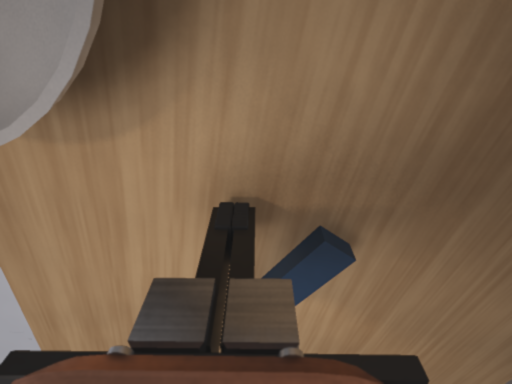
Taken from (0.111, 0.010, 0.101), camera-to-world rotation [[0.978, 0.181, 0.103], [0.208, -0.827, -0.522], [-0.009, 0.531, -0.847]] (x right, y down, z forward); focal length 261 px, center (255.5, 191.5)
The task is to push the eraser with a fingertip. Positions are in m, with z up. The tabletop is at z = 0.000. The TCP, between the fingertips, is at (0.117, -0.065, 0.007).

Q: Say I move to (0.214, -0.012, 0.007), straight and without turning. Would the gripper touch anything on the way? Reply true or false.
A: false

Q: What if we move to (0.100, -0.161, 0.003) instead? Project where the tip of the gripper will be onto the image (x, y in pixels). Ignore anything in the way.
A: (185, 325)

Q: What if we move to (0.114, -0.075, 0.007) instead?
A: (225, 235)

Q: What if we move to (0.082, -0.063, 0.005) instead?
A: (159, 201)

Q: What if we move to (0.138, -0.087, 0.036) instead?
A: (272, 311)

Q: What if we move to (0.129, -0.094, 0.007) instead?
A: (248, 267)

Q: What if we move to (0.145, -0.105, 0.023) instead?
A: (275, 311)
